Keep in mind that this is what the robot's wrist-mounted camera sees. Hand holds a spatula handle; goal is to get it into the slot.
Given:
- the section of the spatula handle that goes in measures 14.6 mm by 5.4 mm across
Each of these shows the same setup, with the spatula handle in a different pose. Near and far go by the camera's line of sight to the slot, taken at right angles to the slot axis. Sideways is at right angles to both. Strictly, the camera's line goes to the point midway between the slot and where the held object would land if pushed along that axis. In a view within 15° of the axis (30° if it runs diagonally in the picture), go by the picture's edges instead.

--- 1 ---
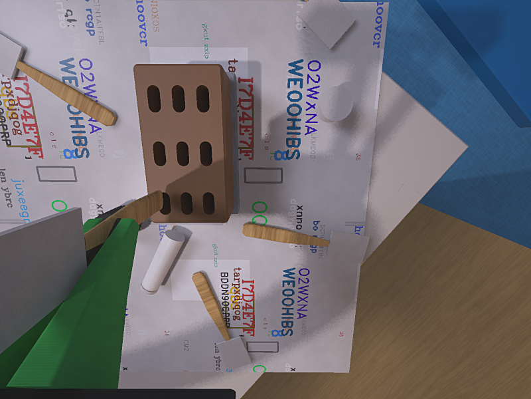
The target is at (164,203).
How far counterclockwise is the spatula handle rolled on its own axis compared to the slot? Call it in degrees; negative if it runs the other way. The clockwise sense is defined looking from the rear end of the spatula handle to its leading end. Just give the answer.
-3

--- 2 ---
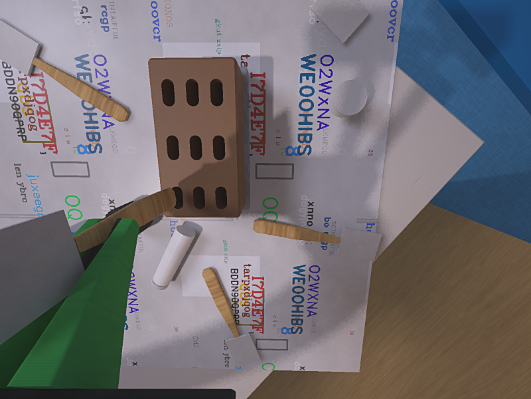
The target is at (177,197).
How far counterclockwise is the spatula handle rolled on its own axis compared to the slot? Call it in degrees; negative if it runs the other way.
+9
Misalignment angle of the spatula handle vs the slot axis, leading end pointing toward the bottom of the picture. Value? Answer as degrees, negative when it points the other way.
+1

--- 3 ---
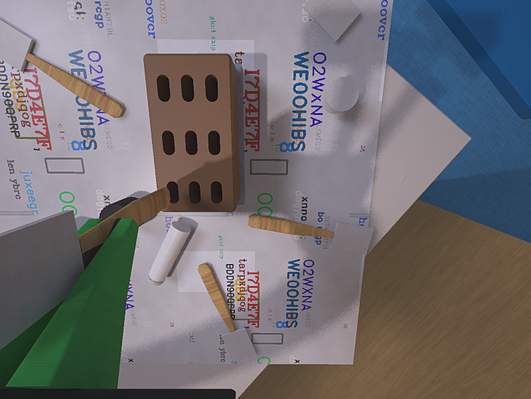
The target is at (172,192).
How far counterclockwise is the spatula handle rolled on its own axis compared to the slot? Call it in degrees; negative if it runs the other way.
0
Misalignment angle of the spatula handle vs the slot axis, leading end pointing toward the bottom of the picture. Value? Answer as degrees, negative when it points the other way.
0

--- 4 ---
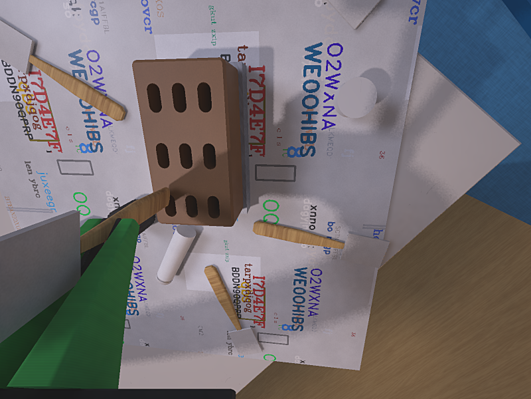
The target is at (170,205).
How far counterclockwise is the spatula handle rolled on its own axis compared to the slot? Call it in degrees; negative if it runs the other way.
-9
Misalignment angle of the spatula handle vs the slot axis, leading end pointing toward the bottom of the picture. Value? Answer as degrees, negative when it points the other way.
+1

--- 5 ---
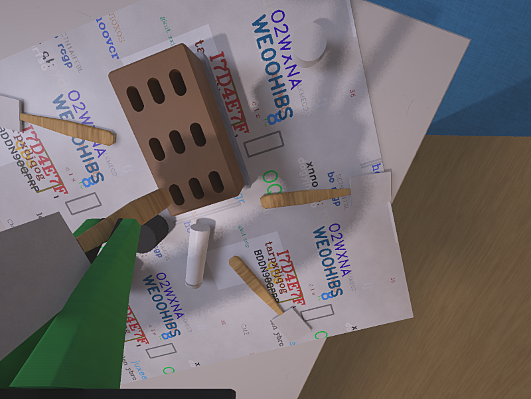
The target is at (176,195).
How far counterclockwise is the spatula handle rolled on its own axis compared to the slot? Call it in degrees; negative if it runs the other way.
+3
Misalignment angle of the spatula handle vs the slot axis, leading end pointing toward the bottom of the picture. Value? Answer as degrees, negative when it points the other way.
0

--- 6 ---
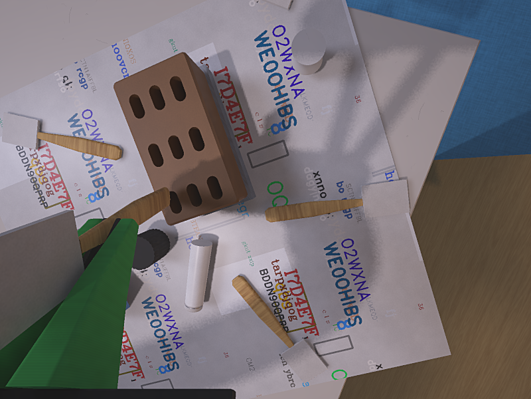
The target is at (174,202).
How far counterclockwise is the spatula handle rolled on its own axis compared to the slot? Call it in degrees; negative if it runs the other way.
-20
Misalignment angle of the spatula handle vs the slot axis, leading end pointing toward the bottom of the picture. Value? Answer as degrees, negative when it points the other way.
-8

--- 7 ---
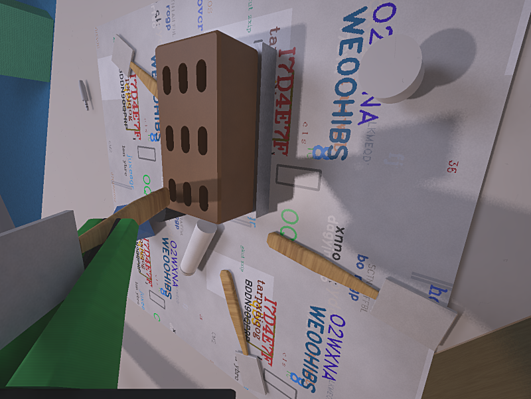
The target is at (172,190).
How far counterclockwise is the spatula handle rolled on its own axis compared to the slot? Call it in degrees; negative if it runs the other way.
+3
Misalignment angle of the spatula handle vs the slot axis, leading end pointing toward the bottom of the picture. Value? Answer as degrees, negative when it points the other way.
-8

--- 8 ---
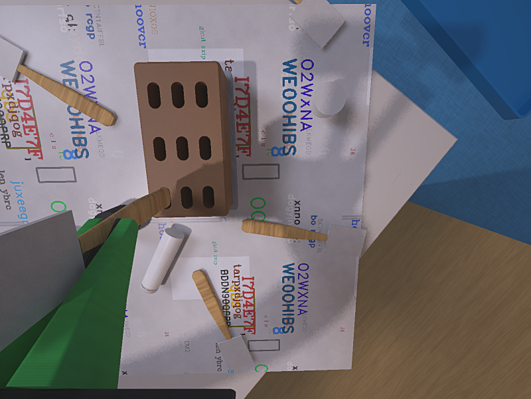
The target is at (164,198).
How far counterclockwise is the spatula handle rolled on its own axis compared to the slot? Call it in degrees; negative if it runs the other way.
+1
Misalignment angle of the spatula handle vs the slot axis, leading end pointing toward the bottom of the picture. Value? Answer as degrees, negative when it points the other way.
-1
